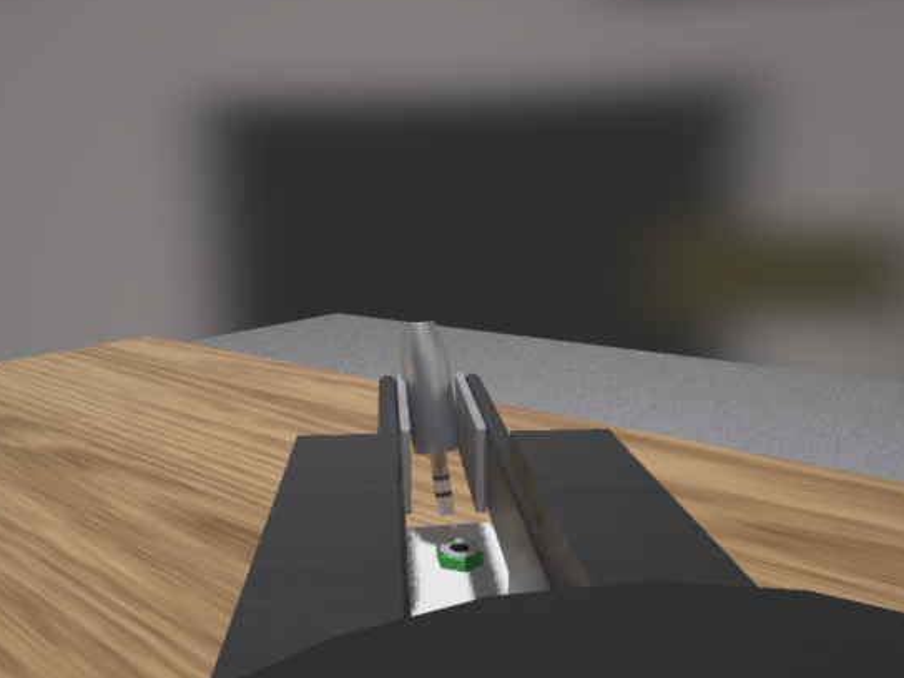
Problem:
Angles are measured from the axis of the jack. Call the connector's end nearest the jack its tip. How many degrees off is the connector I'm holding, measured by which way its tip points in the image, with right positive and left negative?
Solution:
8°
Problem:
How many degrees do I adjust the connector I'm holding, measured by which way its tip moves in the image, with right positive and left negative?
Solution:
-8°
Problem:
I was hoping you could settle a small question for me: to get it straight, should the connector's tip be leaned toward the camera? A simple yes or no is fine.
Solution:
No
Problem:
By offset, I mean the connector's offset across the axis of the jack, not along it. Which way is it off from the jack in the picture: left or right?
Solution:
Left
